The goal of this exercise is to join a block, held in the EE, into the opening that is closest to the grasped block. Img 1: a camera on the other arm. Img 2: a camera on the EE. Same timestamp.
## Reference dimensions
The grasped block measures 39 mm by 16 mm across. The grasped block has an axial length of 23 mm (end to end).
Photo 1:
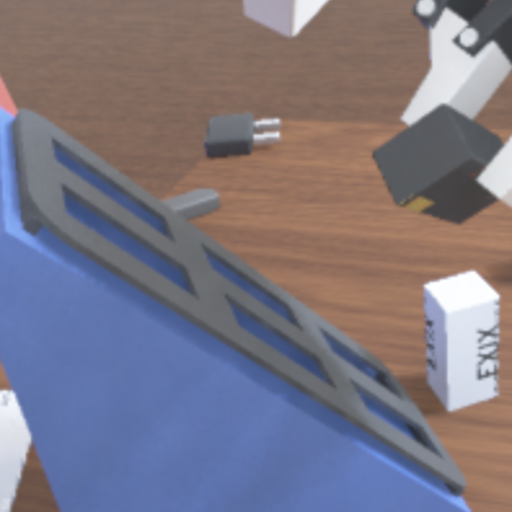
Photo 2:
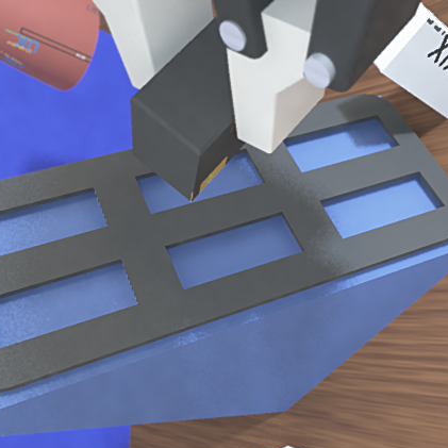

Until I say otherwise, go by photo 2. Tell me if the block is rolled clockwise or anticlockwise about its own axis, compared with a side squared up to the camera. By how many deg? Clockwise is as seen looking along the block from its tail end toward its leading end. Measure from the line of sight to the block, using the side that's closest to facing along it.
Clockwise, 27 degrees
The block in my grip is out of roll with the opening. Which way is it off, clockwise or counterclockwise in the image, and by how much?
Counterclockwise, by 31°.
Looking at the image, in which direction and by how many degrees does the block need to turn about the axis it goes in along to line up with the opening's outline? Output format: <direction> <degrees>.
clockwise 31
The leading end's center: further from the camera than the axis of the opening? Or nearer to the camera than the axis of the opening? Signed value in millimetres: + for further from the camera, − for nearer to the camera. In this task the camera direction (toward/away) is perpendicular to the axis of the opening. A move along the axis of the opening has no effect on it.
-8.2
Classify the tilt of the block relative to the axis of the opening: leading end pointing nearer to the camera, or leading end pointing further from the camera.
Further
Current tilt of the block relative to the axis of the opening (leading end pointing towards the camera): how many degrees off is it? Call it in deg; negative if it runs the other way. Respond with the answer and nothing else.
-20
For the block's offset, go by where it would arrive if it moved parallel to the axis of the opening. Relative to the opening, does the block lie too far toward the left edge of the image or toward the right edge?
It lies too far toward the left edge.
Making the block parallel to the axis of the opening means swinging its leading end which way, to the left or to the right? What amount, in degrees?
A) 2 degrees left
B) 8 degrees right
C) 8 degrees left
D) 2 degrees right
B
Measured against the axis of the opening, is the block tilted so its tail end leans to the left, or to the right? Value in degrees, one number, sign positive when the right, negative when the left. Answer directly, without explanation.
8
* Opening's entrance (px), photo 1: (282, 342)
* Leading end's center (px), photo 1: (416, 192)
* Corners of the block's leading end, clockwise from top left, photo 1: (372, 156), (433, 180), (455, 223), (396, 205)
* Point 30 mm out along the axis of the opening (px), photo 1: (353, 267)
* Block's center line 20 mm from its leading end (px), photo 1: (478, 151)
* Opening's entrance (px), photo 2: (235, 248)
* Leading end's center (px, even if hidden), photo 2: (218, 121)
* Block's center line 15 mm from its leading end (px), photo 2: (226, 82)
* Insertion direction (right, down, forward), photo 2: [-0.09, 0.51, 0.85]
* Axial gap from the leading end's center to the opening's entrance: 57.7 mm
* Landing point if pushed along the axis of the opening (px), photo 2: (223, 269)
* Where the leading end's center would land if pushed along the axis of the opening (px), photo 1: (272, 343)
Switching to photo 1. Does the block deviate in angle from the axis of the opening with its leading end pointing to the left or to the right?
Left
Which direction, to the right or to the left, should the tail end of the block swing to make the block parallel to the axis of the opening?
Left
